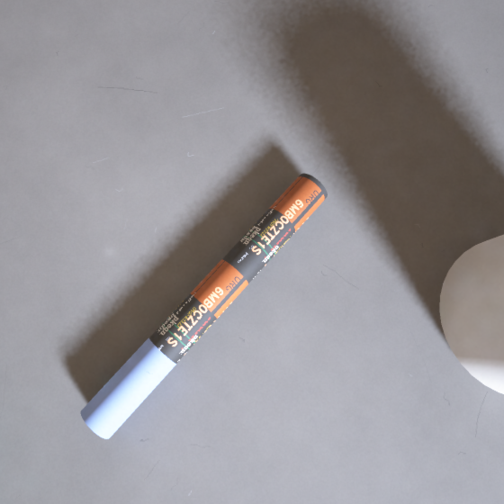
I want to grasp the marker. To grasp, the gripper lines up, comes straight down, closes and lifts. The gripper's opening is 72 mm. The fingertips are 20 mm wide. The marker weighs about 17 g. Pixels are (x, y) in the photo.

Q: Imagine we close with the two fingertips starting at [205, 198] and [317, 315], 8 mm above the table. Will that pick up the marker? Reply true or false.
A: true
